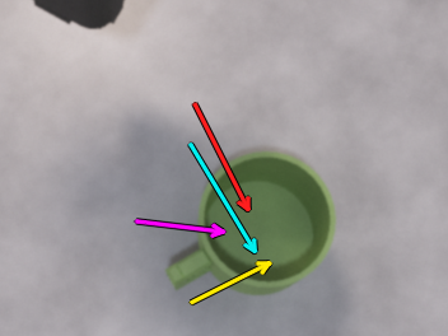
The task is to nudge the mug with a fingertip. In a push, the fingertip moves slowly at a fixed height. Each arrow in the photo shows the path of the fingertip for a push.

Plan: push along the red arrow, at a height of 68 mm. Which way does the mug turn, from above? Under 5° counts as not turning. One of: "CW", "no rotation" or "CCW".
no rotation
